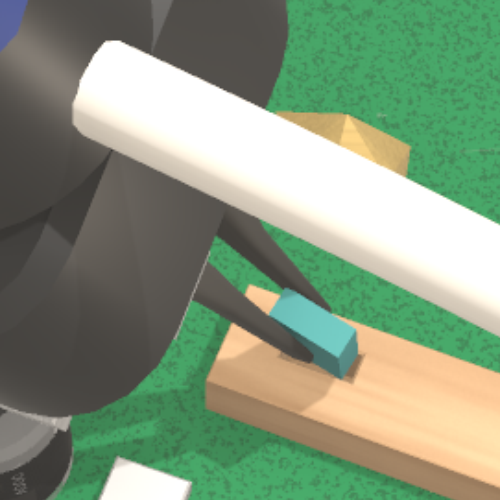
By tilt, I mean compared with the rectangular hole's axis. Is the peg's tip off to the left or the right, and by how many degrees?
The right, 2.4°
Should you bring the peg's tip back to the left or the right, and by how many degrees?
The left, 2.4°
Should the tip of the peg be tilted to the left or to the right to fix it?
The tip should be tilted to the left.
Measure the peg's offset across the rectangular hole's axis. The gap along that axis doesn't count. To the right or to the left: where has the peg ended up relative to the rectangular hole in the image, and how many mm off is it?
To the left, 1 mm
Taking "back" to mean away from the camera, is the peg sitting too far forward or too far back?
too far forward
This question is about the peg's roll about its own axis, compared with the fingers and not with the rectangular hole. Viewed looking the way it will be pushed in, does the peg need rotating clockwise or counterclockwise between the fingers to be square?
counterclockwise
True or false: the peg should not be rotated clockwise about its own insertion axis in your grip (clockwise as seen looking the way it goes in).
True
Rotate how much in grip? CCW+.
+11.3°
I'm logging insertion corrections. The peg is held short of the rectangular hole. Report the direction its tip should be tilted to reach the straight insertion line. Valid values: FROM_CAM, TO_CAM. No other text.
TO_CAM
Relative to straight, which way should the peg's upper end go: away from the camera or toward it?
Its upper end should go away from the camera.
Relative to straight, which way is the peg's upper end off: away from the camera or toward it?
Its upper end is off toward the camera.
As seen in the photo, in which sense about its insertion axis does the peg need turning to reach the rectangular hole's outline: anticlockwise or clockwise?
anticlockwise
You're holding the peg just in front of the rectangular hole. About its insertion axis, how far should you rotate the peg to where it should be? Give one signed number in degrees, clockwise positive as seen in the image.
-11.3°
